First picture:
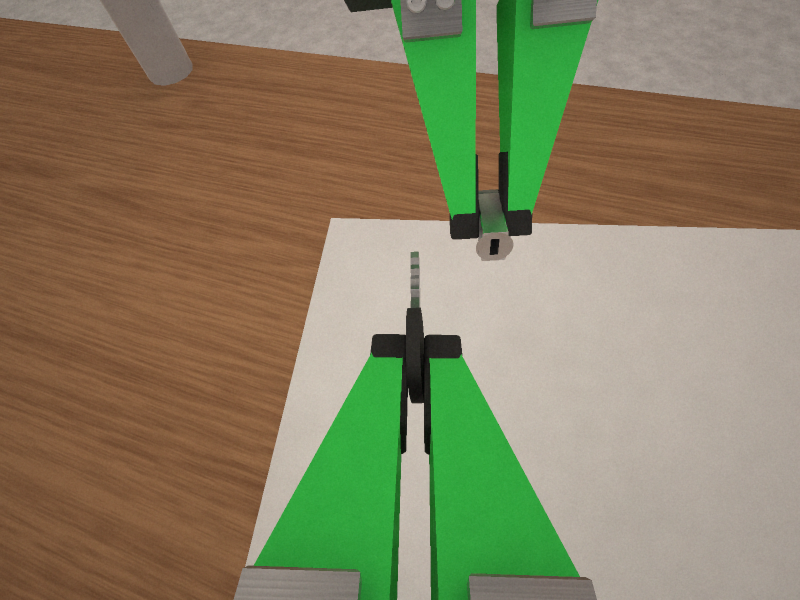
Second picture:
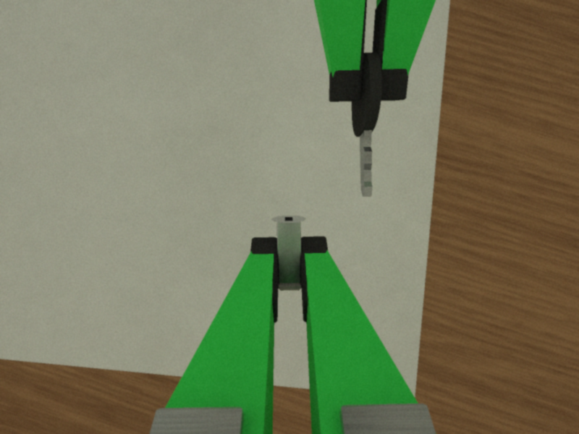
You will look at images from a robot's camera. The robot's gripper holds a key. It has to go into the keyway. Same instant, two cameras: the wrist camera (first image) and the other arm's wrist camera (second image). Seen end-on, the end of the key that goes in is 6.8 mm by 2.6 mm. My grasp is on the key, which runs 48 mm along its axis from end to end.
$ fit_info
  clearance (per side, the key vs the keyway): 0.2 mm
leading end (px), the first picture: (414, 253)
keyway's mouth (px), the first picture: (494, 246)
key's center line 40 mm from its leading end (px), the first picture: (416, 372)
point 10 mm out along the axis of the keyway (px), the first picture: (498, 266)
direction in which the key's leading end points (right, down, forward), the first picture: [0.00, -0.89, 0.46]
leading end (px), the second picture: (367, 196)
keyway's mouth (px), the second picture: (288, 219)
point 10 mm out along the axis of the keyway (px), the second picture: (288, 192)
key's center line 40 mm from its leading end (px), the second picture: (364, 82)
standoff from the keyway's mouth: 9.1 mm
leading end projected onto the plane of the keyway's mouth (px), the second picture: (366, 222)
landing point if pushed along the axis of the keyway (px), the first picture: (414, 235)
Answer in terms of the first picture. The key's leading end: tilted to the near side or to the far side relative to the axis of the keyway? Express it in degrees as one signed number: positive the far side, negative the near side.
-14.3
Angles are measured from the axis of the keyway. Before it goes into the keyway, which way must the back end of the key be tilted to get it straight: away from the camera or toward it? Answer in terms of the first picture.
The back end must be tilted 14.3° toward the camera.
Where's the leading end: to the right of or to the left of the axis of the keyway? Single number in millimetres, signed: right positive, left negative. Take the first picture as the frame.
-26.5
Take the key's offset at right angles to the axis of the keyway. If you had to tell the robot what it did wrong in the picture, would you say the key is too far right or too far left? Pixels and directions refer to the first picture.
I'd say it's too far left.
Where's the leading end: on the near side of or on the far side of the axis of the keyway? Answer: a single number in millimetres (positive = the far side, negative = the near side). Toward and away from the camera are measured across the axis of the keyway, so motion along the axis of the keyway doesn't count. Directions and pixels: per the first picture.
-9.2
